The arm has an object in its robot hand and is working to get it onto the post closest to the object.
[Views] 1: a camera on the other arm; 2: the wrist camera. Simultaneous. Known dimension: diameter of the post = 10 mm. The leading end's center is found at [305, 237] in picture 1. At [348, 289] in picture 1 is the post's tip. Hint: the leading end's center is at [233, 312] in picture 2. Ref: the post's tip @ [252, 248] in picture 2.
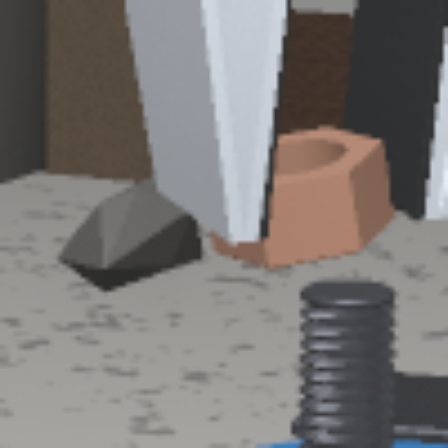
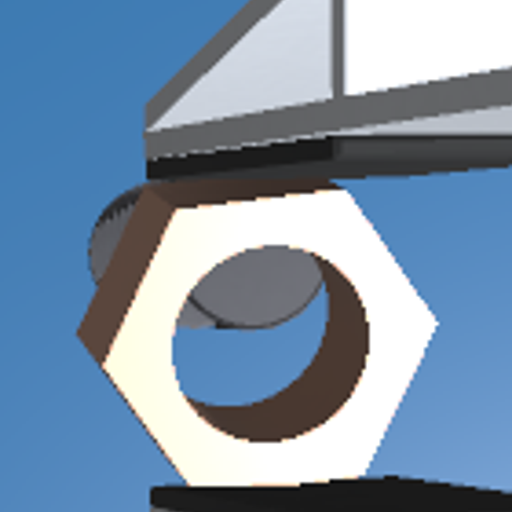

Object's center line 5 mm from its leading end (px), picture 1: [297, 190]
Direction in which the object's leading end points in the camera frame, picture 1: [0.13, 0.93, 0.35]
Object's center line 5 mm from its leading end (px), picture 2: [255, 331]
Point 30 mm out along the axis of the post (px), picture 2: [405, 240]
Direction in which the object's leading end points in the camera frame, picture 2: [-0.10, -0.23, 0.97]
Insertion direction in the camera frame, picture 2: [-0.10, -0.04, 0.99]
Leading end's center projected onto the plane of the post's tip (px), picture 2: [212, 312]
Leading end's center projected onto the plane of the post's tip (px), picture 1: [304, 288]

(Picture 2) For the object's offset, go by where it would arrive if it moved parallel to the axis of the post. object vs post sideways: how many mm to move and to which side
2.4 mm, right

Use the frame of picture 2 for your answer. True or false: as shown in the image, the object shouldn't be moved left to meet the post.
True

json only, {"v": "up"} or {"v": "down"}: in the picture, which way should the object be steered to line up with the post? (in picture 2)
{"v": "up"}

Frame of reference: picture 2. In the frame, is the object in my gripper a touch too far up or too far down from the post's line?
down

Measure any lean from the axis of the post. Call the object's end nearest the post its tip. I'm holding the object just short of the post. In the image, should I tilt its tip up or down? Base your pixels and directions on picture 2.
Down

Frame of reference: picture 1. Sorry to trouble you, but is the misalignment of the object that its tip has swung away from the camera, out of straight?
Yes

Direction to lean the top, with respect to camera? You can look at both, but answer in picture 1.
Away from the camera.

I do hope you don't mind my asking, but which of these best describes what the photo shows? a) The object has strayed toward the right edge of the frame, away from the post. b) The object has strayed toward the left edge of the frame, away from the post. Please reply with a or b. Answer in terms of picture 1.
b
